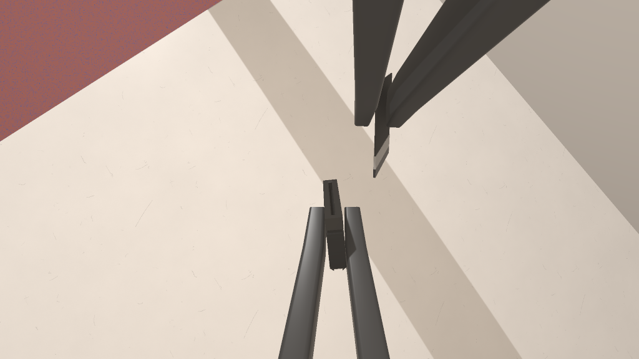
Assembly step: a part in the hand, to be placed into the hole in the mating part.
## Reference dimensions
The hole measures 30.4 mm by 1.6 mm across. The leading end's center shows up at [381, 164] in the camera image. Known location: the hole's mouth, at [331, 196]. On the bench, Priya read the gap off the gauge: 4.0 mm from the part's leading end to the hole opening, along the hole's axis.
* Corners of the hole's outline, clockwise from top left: [328, 182], [331, 181], [335, 214], [331, 214]
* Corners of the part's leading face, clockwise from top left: [386, 152], [388, 153], [375, 177], [373, 177]
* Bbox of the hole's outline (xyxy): [328, 181, 335, 214]
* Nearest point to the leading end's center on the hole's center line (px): [330, 187]
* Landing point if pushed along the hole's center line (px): [381, 172]
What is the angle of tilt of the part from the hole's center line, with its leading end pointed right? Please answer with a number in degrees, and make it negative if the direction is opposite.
-3
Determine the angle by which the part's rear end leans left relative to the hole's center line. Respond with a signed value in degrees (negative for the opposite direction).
-3
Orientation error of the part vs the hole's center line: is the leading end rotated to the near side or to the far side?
Far side
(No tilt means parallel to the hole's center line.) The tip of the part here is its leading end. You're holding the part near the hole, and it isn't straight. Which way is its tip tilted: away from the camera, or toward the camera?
away
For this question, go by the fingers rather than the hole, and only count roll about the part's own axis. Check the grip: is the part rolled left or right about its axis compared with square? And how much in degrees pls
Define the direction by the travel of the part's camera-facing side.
Left, 23 degrees
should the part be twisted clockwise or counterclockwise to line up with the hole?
counterclockwise
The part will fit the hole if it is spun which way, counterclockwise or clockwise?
counterclockwise
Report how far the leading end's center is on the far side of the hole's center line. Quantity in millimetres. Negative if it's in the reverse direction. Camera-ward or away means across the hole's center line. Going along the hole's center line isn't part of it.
23.9
